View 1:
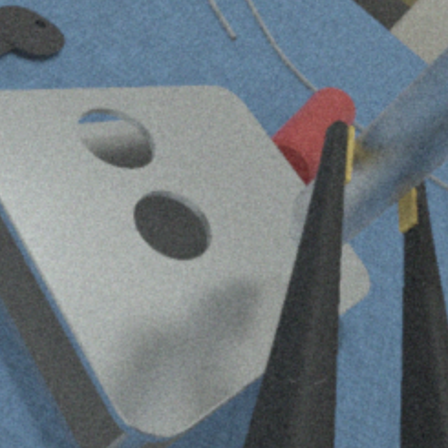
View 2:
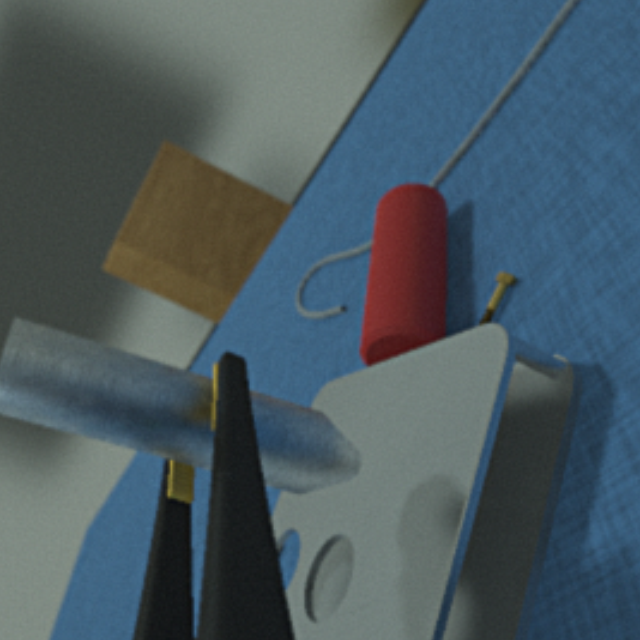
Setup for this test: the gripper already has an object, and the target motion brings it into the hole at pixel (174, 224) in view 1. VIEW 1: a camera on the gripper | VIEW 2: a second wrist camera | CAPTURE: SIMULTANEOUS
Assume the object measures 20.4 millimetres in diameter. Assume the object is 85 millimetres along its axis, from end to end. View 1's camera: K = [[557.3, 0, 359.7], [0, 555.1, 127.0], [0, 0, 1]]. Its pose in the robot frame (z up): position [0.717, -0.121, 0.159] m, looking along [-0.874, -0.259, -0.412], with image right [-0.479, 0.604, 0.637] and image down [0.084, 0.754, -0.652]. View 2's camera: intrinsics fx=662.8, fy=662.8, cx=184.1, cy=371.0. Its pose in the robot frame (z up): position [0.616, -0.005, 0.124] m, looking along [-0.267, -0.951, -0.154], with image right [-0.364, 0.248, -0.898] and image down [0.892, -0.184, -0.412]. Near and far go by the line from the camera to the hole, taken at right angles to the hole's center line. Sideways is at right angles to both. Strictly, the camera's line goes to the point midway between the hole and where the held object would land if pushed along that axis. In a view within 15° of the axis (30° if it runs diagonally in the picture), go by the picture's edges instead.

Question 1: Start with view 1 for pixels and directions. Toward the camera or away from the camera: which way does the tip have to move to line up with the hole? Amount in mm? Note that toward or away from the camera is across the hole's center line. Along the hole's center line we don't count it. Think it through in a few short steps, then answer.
View 1: tip at (299, 239), hole at (174, 224)
View 2: tip at (352, 465), hole at (328, 577)
Let g be the gap along the axis, d the offset away from view 1's camera, and s the offset to the right in view 1
s ≈ 30.4 mm
In view 1 it looks 19.2 mm out along the axis: 0.72 g + 0.69 d - 0.08 s = 19.2
In view 2 it looks -26.7 mm across the axis (down is positive): -0.92 d - 0.38 s = -26.7
Solving: g = 14.3 mm, d = 16.5 mm
Answer: Toward, 16.5 mm
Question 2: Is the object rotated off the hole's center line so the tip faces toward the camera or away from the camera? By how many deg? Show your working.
Tip at (299, 239)
50 mm back along its center line: (402, 146)
If it were straight, that would be at (408, 134)
The difference has a component of 11.4 px toward the camera
At about 1.46 px/mm, that's 11.4 / 1.46 = 7.8 mm
Its tail end leans asin(7.8 / 50) = 9° that way, so its tip points away from the camera
Answer: Away, 9°
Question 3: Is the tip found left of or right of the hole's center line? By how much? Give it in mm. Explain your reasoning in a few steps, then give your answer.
Tip at (299, 239), hole at (174, 224)
Gap along the axis ≈ 14.5 mm
Pushed straight in, it lands at (273, 264)
Its miss has a component of 99.2 px right
Scale that way ≈ 3.27 px/mm
Offset = 99.2 / 3.27 = 30.3 mm
Answer: Right, 30.3 mm
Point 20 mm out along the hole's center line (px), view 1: (210, 182)
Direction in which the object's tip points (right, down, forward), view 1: [-0.59, 0.59, 0.55]
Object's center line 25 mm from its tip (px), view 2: (259, 438)
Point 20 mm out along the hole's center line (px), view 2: (262, 549)
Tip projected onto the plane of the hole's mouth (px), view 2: (403, 488)
